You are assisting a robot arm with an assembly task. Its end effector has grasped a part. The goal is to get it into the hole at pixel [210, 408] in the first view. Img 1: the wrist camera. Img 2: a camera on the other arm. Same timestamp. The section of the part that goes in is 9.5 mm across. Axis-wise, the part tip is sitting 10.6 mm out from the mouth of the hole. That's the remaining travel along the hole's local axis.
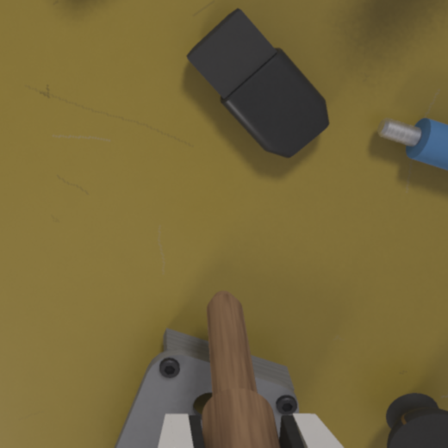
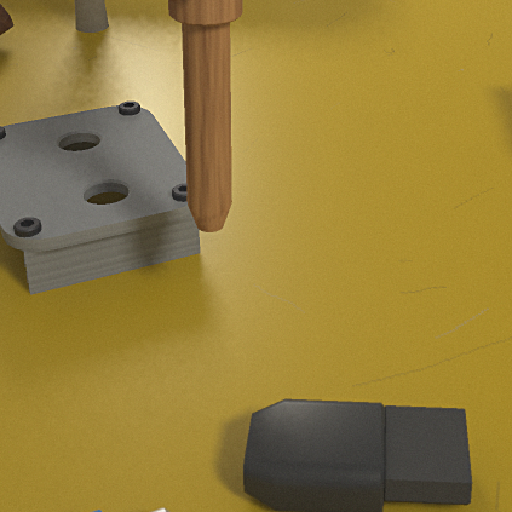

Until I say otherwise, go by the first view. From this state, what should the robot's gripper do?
Tilt the part's rear end 2° right, pivoting on its leading end. Shift the part 8 mm left and 43 mm away from the camera. Then slide it straight in.
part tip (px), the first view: (223, 300)
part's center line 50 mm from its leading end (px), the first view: (238, 423)
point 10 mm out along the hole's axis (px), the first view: (213, 430)
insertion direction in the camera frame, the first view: [0.05, -0.33, 0.94]
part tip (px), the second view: (210, 225)
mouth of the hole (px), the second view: (106, 191)
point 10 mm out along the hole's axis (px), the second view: (102, 156)
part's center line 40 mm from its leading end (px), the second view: (206, 52)
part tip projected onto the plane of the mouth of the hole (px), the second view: (212, 266)
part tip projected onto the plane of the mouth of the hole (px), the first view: (219, 281)
